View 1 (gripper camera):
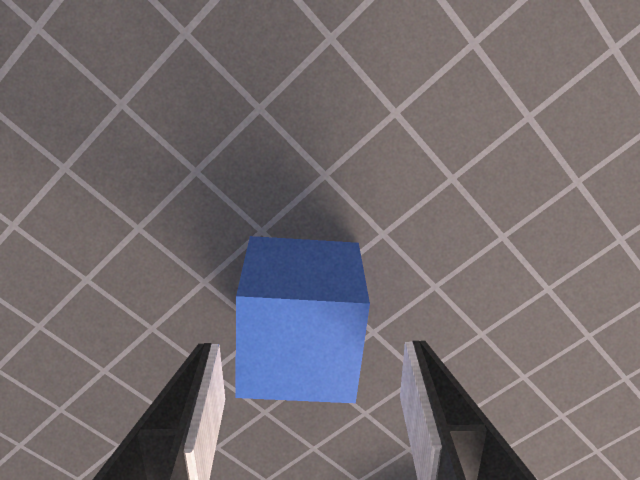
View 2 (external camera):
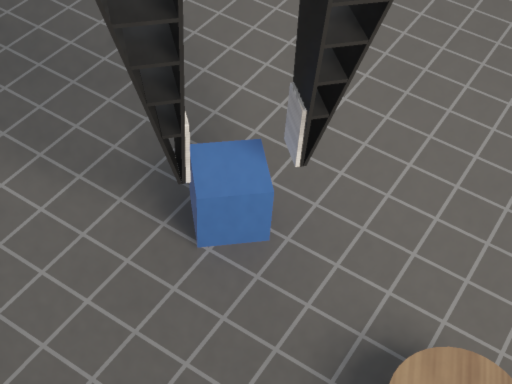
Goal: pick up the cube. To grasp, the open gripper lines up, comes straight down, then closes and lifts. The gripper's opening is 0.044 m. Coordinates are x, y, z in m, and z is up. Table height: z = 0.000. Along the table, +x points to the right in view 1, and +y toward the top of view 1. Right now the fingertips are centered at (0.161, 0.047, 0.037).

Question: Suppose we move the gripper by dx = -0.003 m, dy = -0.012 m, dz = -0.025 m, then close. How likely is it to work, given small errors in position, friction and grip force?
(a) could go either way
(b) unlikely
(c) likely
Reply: c

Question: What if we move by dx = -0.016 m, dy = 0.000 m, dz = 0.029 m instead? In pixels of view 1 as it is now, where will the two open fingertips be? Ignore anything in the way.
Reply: (118, 473) and (344, 469)
